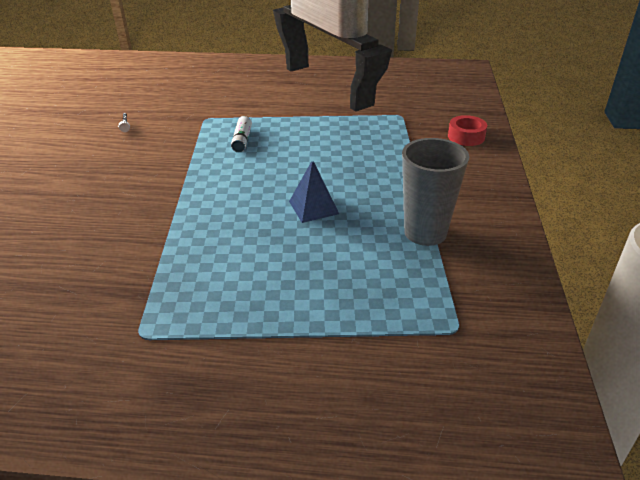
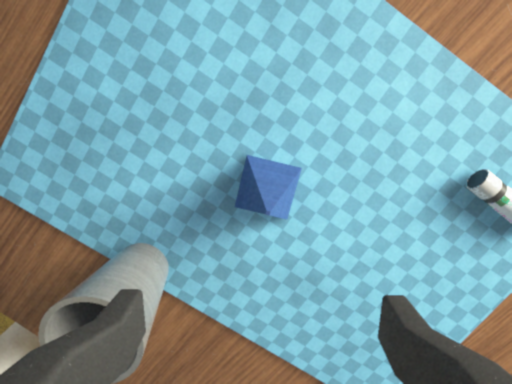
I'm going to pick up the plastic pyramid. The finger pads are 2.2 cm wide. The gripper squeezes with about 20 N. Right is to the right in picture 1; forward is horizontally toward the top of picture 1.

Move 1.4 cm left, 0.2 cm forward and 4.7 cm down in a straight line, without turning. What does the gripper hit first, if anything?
Nothing
